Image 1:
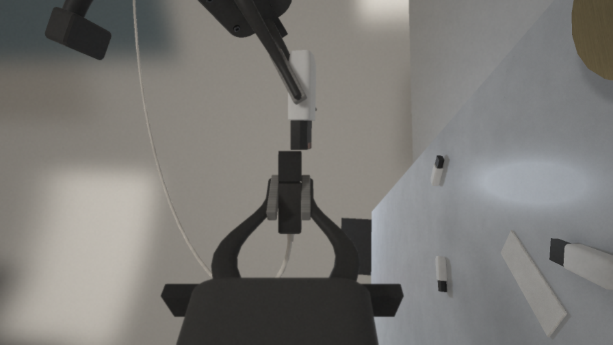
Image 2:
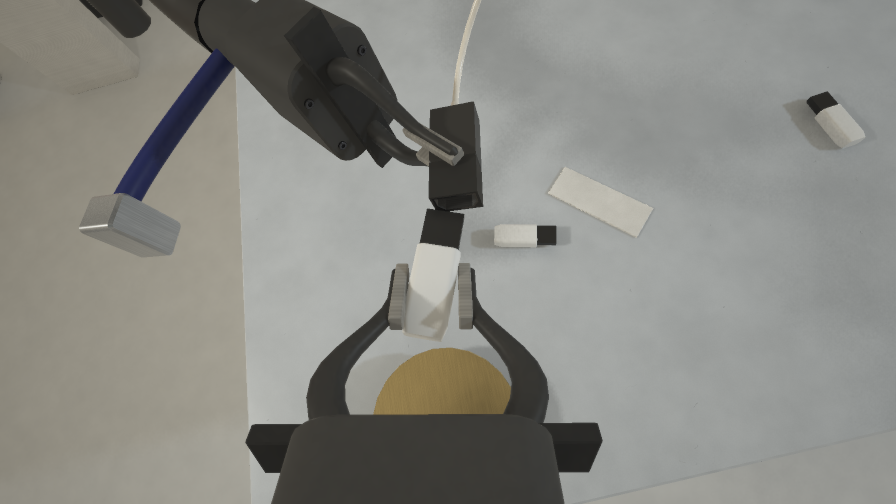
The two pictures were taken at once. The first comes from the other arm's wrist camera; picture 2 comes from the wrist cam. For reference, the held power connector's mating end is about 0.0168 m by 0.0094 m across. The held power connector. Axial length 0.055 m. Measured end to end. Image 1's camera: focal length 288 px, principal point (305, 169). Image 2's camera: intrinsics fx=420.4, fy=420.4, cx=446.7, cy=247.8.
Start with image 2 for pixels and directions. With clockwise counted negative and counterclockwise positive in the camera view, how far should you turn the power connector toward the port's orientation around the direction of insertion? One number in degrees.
+13.8°
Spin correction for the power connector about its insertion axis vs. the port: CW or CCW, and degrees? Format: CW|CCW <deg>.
CCW 13.8
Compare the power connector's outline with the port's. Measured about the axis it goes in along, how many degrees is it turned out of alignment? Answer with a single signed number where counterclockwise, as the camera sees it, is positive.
-13.8 degrees
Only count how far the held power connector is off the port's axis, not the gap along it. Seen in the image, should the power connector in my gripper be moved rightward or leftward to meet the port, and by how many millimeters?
Rightward, 4.7 mm
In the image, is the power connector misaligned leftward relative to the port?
Yes
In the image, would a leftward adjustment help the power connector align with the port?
No
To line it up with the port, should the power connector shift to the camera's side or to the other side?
the camera's side
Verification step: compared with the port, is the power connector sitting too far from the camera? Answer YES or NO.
YES
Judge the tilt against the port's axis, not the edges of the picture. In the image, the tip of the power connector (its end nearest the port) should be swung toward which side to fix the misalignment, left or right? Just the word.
left
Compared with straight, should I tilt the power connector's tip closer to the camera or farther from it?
Farther from the camera.
